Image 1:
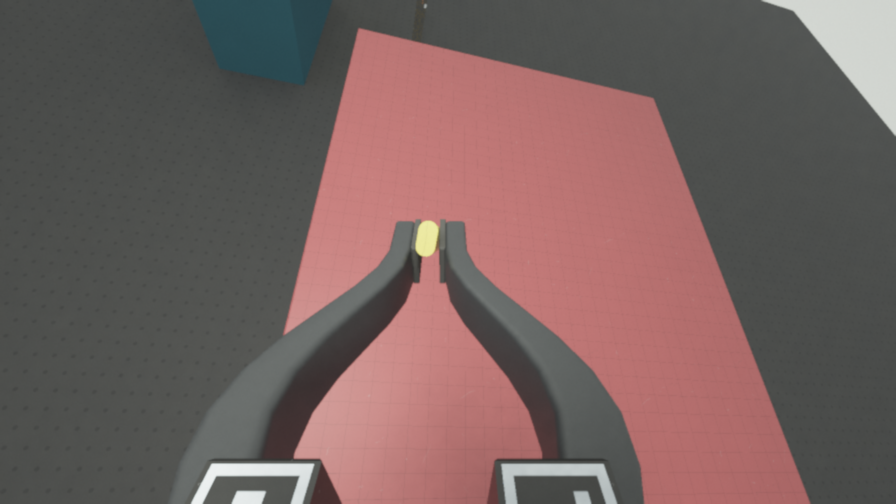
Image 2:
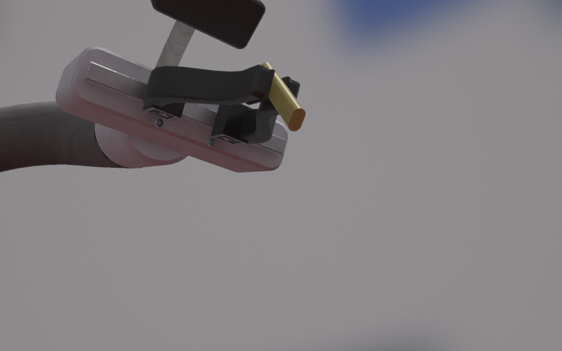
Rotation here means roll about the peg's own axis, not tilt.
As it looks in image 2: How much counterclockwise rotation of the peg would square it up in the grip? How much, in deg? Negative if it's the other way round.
-10
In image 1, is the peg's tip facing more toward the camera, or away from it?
away
